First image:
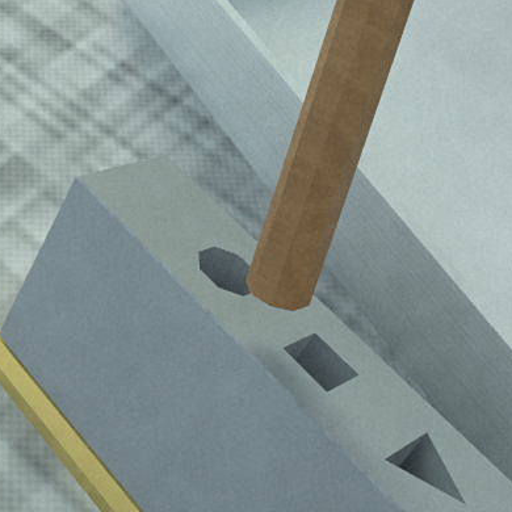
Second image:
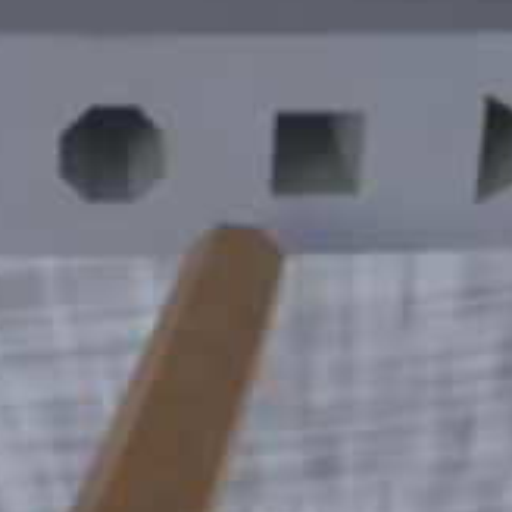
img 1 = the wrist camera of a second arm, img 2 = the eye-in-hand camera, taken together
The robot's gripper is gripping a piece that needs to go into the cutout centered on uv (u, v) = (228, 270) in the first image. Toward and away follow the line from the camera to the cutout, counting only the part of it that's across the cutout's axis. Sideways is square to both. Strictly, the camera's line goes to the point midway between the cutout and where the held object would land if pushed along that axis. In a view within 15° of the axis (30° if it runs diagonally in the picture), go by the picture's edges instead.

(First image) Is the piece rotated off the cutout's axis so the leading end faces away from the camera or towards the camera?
towards
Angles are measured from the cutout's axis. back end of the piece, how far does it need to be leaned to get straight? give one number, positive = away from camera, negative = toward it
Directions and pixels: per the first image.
-9°
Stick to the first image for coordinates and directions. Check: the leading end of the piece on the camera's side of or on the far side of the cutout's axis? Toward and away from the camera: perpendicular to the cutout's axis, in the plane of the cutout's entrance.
camera's side
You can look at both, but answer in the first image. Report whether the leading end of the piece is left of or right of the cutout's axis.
right
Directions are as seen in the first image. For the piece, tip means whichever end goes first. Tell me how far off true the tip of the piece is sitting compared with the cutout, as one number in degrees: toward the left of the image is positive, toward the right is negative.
-12°
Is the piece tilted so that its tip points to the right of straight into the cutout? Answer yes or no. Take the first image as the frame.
yes
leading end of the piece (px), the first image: (276, 295)
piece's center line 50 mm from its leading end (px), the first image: (362, 38)
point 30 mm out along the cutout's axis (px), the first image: (298, 155)
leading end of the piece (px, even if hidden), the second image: (237, 266)
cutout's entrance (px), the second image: (113, 155)
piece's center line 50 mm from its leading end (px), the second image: (155, 485)
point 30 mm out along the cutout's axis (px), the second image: (126, 276)
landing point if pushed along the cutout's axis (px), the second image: (227, 226)
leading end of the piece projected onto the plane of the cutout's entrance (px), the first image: (251, 334)
